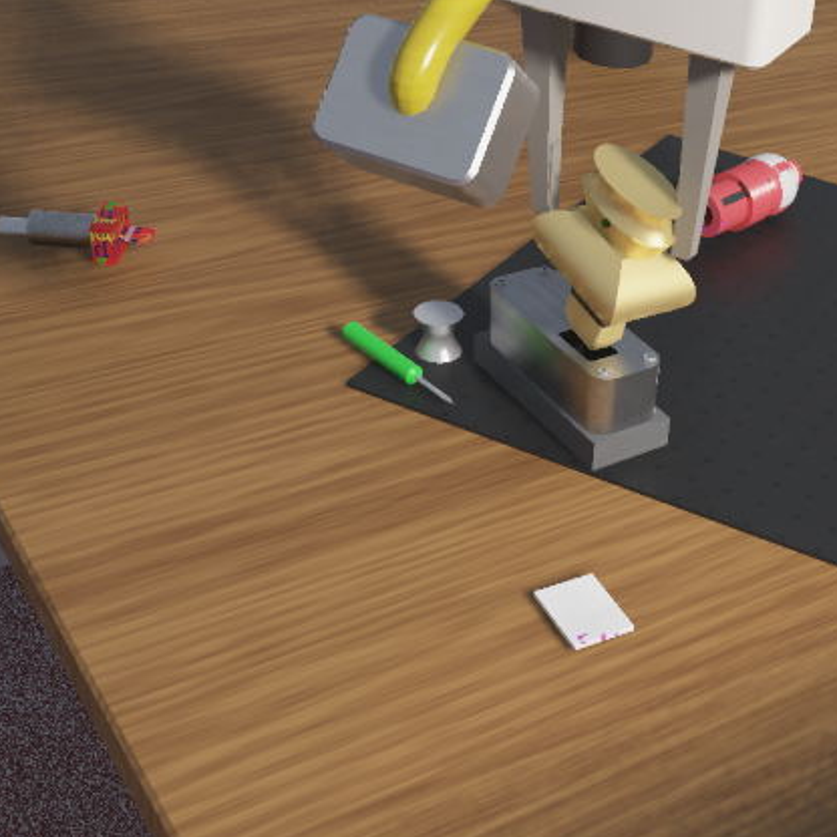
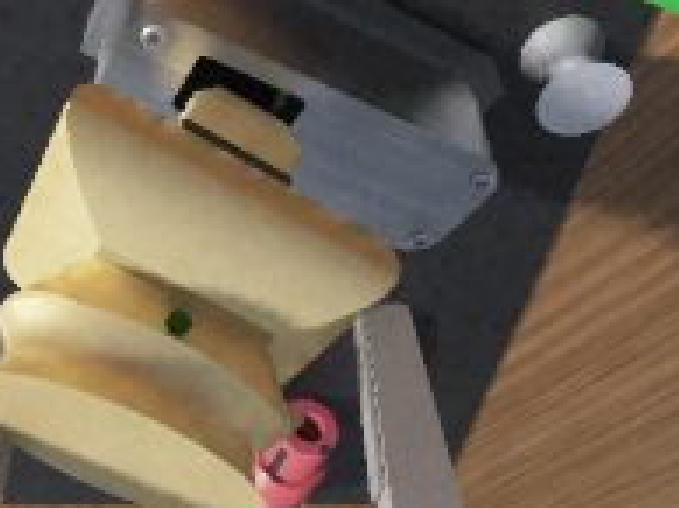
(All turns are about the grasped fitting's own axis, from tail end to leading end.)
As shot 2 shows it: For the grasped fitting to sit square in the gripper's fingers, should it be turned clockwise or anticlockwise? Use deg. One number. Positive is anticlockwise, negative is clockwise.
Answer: 27.1
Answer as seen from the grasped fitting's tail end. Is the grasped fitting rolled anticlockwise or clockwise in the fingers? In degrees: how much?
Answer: clockwise, 27.1°
